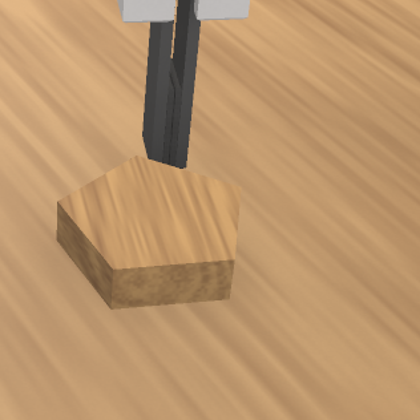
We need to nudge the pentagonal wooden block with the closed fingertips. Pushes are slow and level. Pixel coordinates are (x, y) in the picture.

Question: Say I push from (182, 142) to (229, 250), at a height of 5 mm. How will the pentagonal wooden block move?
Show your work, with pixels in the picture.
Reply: In the picture, it goes mostly down.
The center of mass is at (154, 232).
The push's line passes right of the center of mass.
Pushing down, right of the center of mass, turns it clockwise.
Answer: It slides, and turns clockwise by about 40° (seen from above).
